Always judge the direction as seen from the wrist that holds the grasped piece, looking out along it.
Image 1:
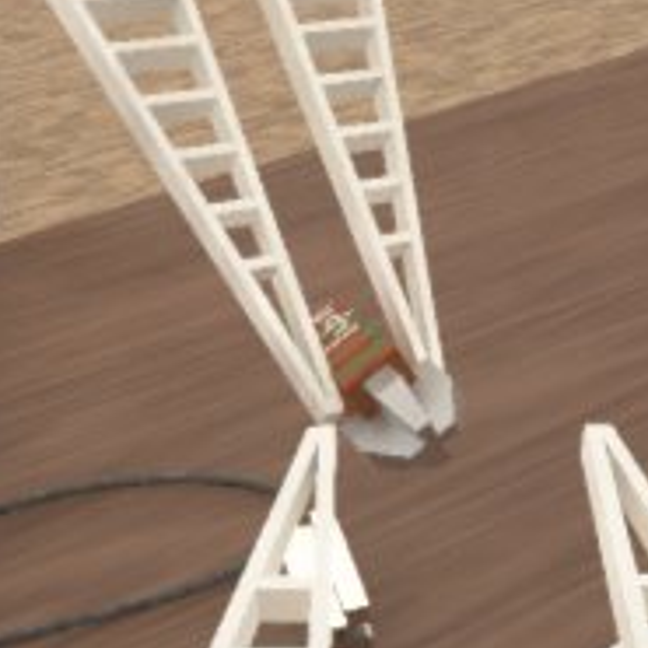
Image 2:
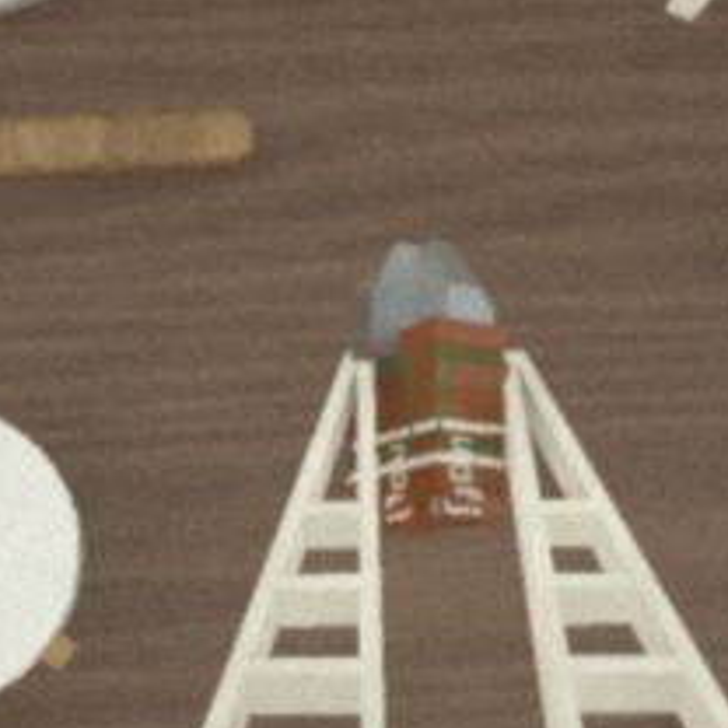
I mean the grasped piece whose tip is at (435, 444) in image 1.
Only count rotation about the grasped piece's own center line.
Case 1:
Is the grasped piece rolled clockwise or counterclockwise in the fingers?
clockwise
